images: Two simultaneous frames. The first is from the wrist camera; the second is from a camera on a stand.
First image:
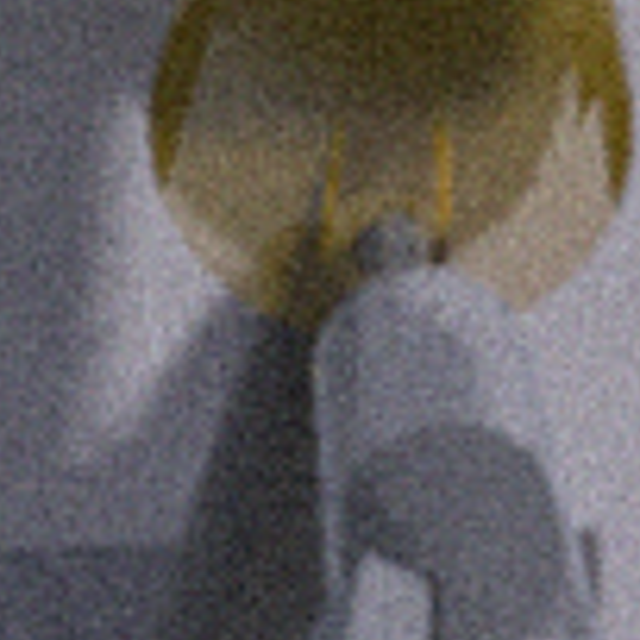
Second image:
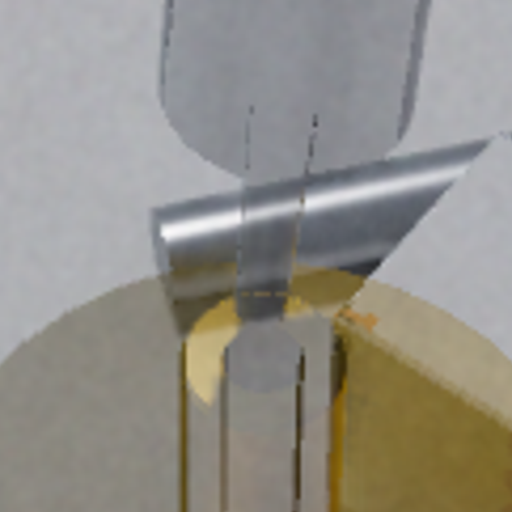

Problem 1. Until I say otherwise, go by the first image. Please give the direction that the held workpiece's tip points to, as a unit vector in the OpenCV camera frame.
[-0.12, -0.29, 0.95]
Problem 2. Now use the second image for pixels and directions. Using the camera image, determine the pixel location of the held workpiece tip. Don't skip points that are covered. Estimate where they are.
(260, 306)
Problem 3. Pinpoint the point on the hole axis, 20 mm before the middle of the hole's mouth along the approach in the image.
(267, 195)
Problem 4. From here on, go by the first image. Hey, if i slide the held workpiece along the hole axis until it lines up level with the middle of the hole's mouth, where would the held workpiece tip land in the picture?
(401, 224)
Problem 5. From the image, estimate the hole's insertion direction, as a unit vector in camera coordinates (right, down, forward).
[-0.02, -0.31, 0.95]
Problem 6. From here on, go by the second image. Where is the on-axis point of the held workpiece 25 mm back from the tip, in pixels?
(288, 72)
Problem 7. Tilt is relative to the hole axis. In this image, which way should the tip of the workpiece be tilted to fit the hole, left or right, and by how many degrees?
Right, 4 degrees
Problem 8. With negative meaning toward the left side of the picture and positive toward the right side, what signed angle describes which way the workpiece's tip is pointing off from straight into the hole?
-4°
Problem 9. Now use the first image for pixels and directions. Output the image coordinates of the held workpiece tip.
(401, 233)
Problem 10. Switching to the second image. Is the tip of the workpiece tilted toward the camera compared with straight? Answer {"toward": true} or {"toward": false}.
{"toward": true}
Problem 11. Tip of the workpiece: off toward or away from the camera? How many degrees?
Toward, 5°
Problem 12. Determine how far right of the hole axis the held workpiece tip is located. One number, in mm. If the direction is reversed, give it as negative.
-0.3
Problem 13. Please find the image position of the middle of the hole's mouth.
(263, 359)
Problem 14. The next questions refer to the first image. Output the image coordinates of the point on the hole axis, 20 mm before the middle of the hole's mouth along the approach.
(373, 365)
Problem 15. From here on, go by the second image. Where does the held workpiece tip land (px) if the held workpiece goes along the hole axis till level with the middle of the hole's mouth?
(259, 321)
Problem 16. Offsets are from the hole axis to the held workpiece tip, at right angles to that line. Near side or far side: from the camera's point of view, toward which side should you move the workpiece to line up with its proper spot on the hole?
Near side
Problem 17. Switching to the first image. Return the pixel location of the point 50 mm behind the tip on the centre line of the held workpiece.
(453, 563)
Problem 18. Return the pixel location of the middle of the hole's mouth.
(382, 249)
